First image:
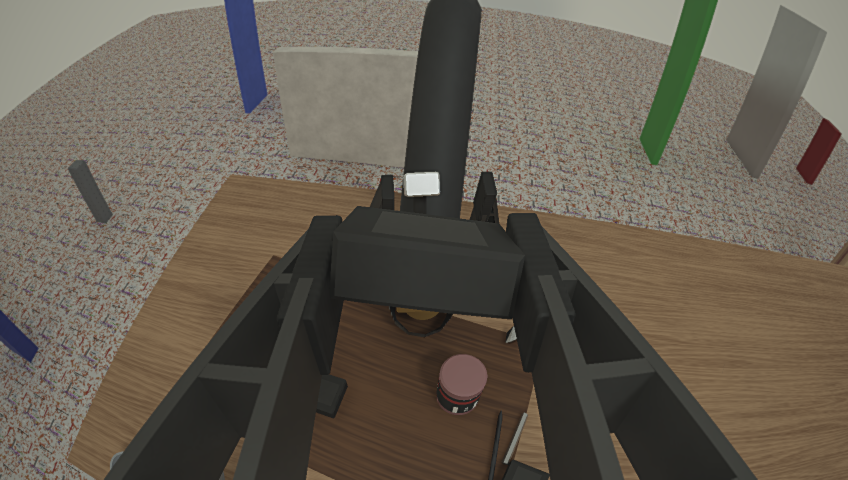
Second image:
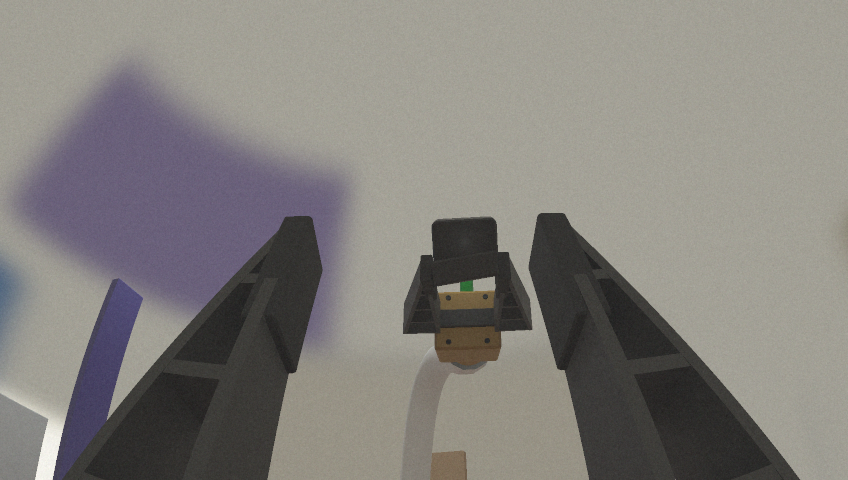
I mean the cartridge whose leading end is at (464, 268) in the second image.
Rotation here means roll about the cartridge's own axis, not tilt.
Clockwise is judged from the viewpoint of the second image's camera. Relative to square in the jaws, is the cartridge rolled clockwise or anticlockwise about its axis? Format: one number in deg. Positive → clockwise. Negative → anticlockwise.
-8
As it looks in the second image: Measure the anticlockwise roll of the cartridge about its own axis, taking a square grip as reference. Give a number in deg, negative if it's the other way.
+8
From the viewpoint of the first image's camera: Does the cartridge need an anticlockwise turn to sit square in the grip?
Yes
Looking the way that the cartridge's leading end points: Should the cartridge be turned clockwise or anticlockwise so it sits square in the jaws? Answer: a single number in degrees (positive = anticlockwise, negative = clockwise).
+8
